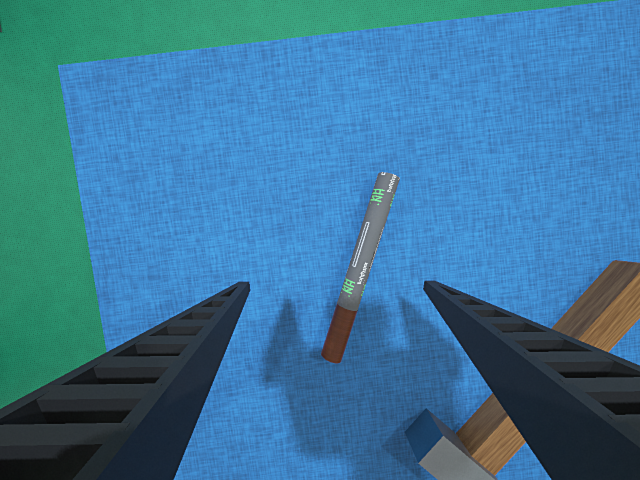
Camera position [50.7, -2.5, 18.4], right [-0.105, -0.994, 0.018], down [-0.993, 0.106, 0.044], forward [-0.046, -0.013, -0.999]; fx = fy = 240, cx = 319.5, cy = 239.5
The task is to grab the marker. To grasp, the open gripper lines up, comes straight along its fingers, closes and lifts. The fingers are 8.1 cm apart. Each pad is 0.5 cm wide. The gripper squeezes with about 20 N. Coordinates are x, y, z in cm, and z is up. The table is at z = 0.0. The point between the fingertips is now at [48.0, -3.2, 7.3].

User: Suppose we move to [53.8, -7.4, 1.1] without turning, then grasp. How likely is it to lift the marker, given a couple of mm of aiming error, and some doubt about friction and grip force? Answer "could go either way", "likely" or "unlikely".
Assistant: could go either way

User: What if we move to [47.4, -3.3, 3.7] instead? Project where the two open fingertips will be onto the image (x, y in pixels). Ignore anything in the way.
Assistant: [268, 282] and [399, 281]

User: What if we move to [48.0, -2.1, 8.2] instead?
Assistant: [218, 293] and [406, 292]

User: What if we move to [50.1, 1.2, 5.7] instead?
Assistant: [170, 247] and [324, 247]

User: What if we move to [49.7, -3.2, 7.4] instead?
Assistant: [244, 250] and [421, 249]
